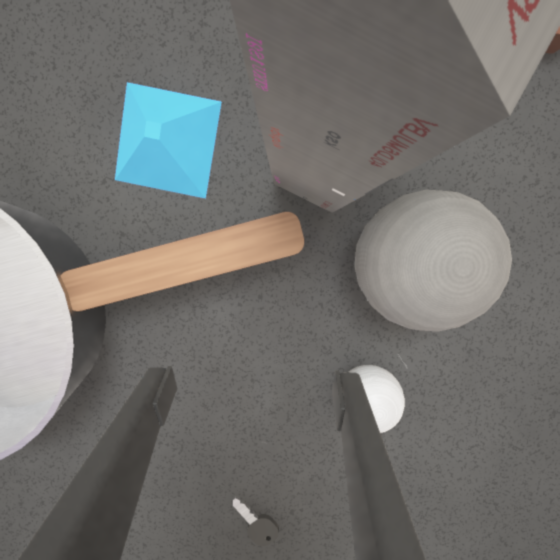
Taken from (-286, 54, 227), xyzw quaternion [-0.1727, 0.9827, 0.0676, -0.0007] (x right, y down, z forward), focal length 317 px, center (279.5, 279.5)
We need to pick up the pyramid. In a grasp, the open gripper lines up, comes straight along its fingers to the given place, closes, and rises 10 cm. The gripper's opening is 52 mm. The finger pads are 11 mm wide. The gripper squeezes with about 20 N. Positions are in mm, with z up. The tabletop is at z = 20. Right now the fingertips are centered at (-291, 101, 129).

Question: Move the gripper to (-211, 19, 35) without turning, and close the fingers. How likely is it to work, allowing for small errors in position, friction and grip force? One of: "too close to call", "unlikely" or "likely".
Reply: unlikely
